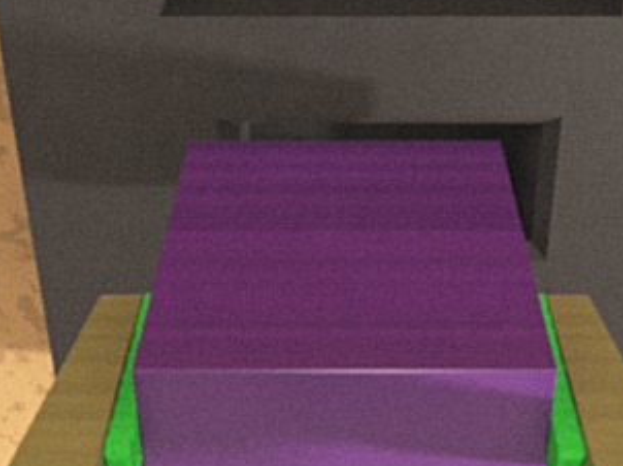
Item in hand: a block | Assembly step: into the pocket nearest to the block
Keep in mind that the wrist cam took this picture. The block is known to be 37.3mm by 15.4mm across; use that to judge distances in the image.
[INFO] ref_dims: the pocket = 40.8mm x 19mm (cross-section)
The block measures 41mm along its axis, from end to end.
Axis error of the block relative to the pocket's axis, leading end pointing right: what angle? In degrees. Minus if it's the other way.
0.1

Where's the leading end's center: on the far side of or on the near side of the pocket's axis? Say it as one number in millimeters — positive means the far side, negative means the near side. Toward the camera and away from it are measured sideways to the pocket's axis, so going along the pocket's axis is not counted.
-6.6

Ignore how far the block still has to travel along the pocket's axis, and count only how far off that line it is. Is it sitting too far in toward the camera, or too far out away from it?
Too far in toward the camera

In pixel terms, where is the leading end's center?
(344, 194)

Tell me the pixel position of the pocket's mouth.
(387, 191)

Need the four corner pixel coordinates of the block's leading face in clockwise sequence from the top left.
(189, 140), (499, 140), (491, 246), (197, 246)

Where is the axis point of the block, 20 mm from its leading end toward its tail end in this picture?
(344, 293)

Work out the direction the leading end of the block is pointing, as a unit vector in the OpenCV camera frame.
[0.00, -0.48, 0.88]

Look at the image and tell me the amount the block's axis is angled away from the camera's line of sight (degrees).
32.0

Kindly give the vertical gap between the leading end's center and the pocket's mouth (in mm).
10.9

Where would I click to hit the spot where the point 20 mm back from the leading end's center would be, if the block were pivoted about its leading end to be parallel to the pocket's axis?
(345, 294)

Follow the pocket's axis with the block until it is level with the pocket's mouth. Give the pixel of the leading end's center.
(344, 150)

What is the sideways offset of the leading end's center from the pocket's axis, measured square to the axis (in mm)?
8.7
